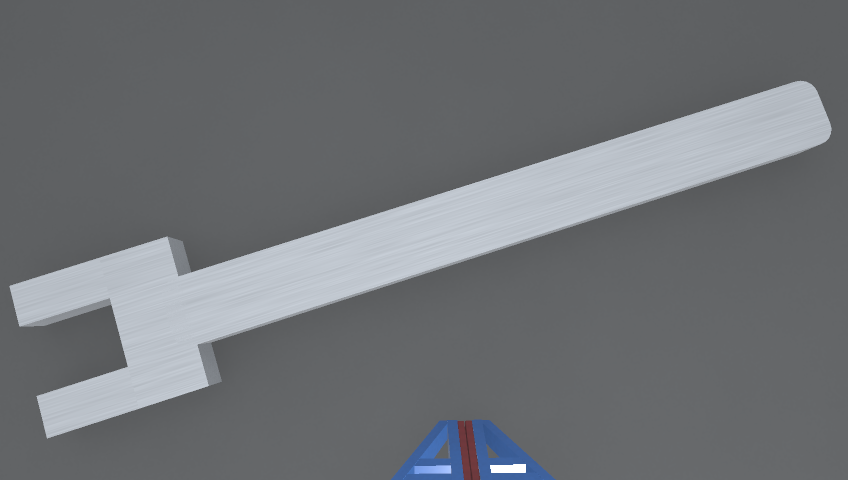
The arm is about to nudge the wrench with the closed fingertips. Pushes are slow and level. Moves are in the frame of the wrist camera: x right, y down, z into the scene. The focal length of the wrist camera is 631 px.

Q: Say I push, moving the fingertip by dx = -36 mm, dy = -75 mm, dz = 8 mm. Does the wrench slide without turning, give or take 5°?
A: No.
